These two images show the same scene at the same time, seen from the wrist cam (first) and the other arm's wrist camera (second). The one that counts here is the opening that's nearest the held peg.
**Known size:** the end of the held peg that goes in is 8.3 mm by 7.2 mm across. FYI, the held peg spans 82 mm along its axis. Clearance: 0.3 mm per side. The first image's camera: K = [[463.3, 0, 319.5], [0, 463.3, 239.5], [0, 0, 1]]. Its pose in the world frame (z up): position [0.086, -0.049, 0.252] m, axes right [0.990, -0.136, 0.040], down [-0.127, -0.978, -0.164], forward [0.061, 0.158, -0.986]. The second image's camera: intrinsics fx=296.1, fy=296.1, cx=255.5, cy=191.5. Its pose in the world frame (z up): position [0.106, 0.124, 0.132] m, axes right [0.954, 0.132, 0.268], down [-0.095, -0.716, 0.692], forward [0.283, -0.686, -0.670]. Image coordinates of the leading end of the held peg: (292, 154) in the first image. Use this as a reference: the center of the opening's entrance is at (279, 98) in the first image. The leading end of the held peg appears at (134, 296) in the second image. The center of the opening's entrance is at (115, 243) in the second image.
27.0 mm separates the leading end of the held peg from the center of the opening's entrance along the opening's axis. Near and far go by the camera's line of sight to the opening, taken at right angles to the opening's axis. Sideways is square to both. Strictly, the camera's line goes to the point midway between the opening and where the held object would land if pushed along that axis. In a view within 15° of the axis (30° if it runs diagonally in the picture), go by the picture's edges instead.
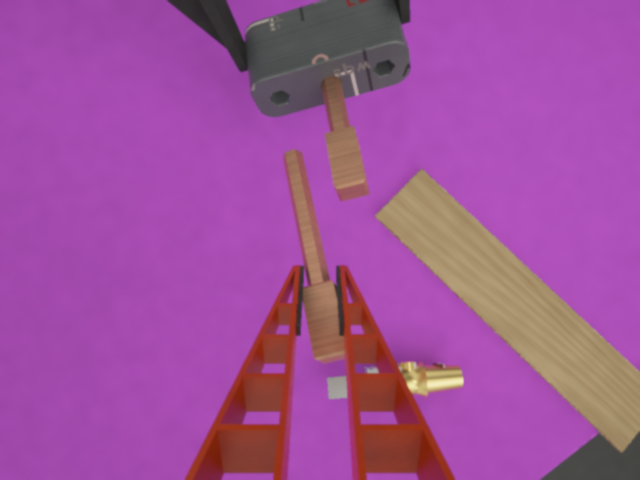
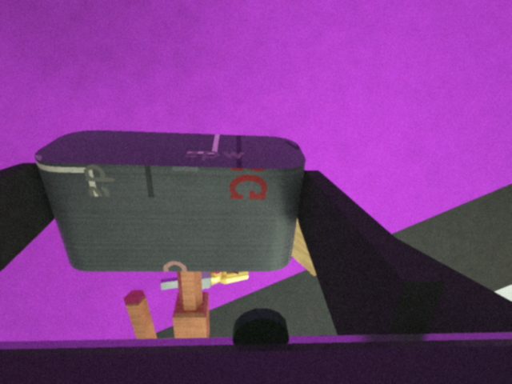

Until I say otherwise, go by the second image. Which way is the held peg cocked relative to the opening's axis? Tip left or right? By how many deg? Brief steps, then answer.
Tip at (134, 296)
20 mm back along its center line: (144, 330)
If it were straight, that would be at (141, 331)
The difference has a component of 3.2 px right
At about 2.78 px/mm, that's 3.2 / 2.78 = 1.2 mm
Its rear end leans asin(1.2 / 20) = 3° that way, so its tip points left
Final answer: Left, 3 deg

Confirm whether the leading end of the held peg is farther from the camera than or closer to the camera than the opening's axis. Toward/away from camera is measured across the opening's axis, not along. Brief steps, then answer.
The second image: tip at (134, 296), opening at (115, 243)
The first image: tip at (292, 154), opening at (279, 98)
Let g be the gap along the axis, d the offset away from the second image's camera, and s the offset to the right in the second image
s ≈ 2.3 mm
In the second image it looks 20.5 mm out along the axis: 0.81 g - 0.59 d + 0.01 s = 20.5
In the first image it looks 21.7 mm out along the axis: 0.74 g + 0.65 d + 0.14 s = 21.7
Solving: g = 26.9 mm, d = 2.2 mm
Final answer: Farther
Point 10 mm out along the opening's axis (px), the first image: (282, 117)
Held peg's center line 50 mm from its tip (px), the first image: (316, 268)
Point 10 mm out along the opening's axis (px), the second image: (120, 267)
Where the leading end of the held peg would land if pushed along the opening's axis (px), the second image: (122, 238)
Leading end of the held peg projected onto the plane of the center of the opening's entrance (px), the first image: (284, 101)

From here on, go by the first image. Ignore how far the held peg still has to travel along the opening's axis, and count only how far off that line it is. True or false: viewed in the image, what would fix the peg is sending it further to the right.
False

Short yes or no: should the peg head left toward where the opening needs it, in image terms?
Yes
